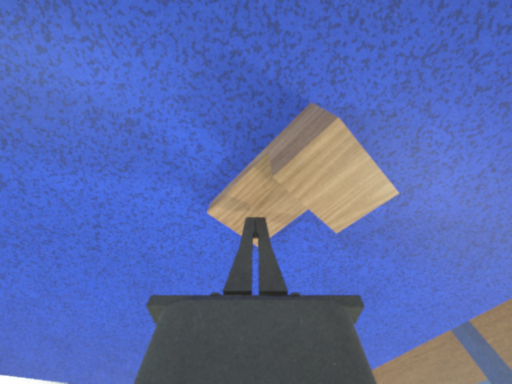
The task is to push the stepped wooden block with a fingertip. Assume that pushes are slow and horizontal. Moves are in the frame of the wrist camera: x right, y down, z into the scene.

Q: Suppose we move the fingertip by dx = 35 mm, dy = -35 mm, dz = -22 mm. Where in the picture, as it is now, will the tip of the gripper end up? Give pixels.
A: (308, 170)

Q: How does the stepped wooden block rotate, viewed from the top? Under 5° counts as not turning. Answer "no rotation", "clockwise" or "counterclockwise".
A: no rotation

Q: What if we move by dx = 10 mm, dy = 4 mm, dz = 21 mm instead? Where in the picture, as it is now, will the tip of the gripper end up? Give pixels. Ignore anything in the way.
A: (267, 220)
